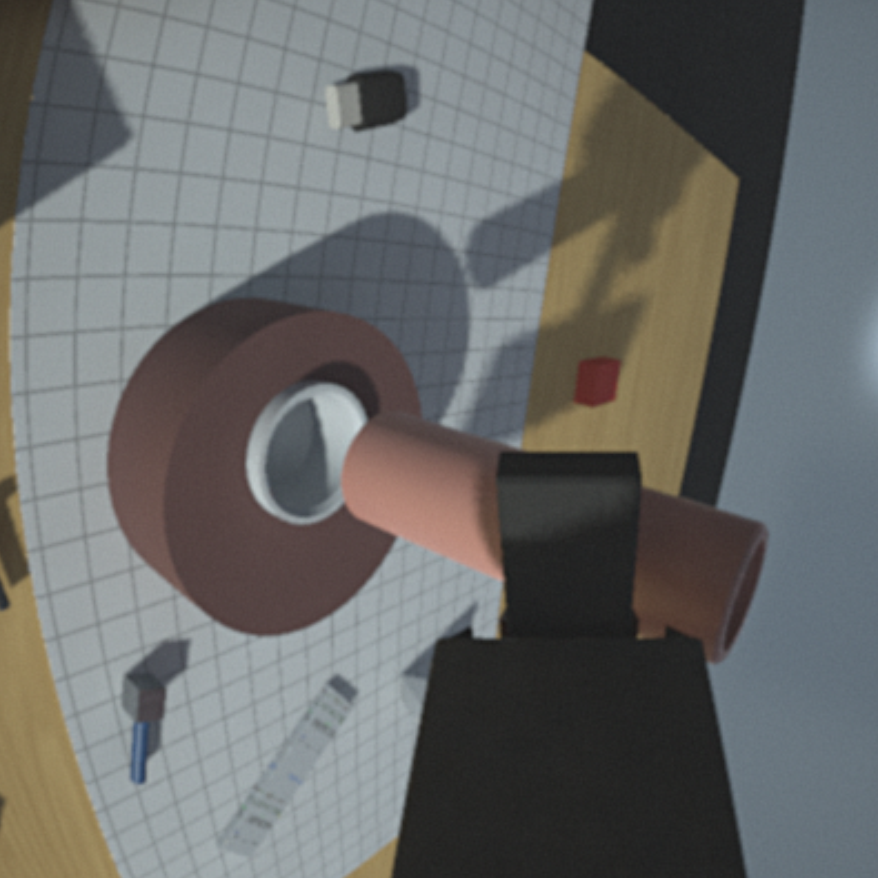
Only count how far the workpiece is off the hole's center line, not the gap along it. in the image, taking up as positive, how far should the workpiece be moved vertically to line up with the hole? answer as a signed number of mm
-4 mm
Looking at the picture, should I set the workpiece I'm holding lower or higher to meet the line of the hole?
lower
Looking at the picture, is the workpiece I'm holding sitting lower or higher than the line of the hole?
higher
